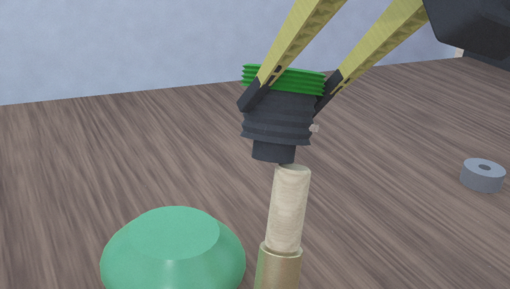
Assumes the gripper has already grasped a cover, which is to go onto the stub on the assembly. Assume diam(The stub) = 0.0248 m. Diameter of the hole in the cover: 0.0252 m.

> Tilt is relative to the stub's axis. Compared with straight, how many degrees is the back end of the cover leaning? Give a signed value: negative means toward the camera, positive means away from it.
+5°
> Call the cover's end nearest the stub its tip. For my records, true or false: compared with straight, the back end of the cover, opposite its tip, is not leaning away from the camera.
False
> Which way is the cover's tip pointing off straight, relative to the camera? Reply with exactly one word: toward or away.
toward
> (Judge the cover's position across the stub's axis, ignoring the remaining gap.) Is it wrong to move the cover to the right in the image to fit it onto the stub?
No
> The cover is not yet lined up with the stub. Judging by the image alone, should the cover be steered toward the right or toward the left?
Toward the right
